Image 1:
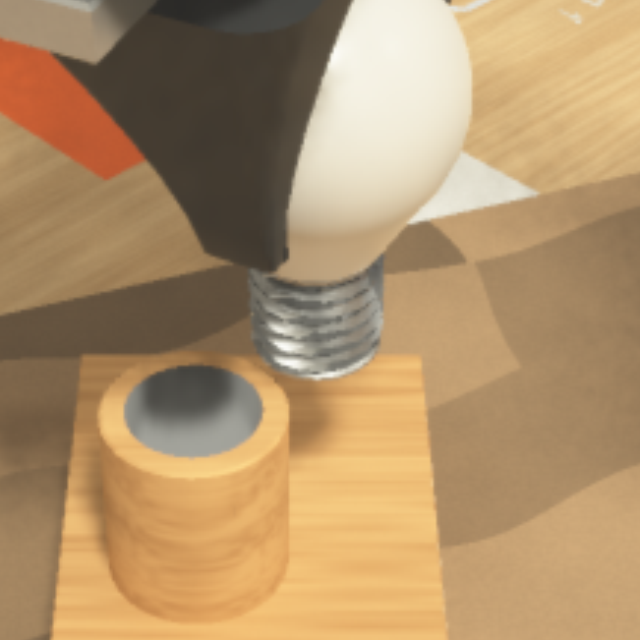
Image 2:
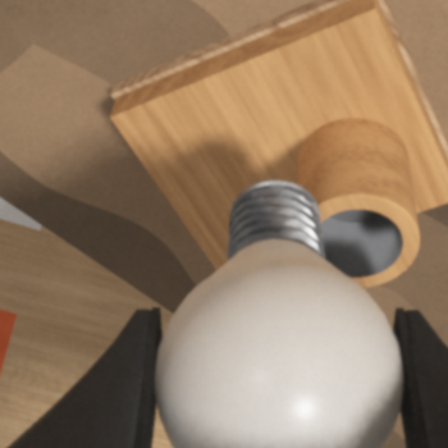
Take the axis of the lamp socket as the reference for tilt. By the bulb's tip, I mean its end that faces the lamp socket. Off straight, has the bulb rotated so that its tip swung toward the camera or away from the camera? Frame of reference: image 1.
Away from the camera
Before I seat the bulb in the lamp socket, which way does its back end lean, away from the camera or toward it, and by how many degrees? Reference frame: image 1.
Toward the camera, by 2.8 degrees.
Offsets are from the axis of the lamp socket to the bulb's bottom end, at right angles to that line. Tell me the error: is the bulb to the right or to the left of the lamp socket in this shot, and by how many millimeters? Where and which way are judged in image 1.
To the right, 15.7 millimeters
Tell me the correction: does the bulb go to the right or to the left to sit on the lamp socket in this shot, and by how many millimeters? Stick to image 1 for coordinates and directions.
To the left, 15.7 millimeters
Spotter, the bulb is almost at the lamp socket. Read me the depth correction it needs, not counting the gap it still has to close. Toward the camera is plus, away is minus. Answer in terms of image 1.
+9.7 mm
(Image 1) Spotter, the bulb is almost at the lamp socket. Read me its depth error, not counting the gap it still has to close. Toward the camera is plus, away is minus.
-9.7 mm
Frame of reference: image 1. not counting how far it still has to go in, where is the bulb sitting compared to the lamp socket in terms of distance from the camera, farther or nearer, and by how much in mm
farther, 9.7 mm
